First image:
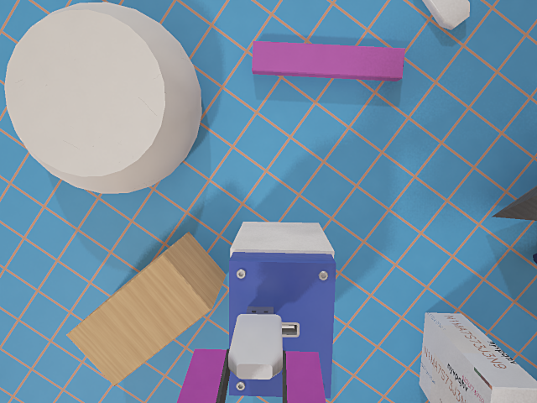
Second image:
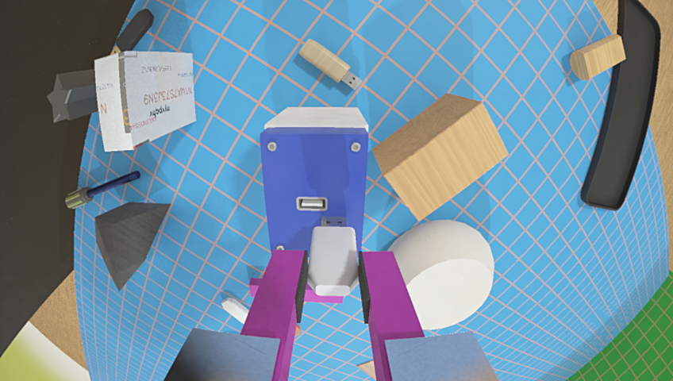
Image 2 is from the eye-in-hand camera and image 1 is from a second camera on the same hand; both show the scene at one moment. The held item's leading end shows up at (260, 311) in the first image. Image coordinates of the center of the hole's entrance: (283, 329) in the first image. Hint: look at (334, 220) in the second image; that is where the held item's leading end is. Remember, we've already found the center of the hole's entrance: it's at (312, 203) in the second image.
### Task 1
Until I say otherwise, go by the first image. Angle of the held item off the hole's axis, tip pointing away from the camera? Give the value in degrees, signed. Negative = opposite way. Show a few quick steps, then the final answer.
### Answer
If it were straight, the held item would be seen about 25° from end-on
It's seen about 23° from end-on
Its back end leans 25 - 23 = 2° closer to the camera, so its tip points farther from the camera
So: 2
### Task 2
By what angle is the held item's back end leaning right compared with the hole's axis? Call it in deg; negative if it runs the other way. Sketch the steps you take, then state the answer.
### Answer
Tip at (260, 311)
30 mm back along its center line: (257, 344)
If it were straight, that would be at (256, 346)
The difference has a component of 0.5 px right
At about 2.7 px/mm, that's 0.5 / 2.7 = 0.2 mm
Its back end leans asin(0.2 / 30) = 0° that way
So: 0
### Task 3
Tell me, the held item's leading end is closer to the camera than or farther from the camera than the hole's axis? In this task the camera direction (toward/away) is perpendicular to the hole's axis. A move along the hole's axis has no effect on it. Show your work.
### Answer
The first image: tip at (260, 311), hole at (283, 329)
The second image: tip at (334, 220), hole at (312, 203)
Let g be the gap along the axis, d the offset away from the first image's camera, and s the offset to the right in the first image
s ≈ -10.7 mm
In the first image it looks -7.9 mm out along the axis: 0.45 g + 0.89 d + 0.06 s = -7.9
In the second image it looks 6.0 mm out along the axis: 0.45 g - 0.88 d + 0.14 s = 6.0
Solving: g = 0.4 mm, d = -8.3 mm
So: Closer
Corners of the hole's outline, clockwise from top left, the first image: (269, 324), (297, 324), (297, 335), (269, 334)
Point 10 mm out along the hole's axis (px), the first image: (283, 340)
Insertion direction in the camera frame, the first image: [0.03, -0.14, 0.99]
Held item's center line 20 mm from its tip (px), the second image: (333, 244)
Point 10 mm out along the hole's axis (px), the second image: (310, 214)
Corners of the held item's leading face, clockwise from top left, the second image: (321, 215), (346, 216), (346, 224), (321, 223)
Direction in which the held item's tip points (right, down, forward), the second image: [0.00, -0.42, 0.91]
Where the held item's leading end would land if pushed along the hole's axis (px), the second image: (334, 219)
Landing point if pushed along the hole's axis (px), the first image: (260, 311)
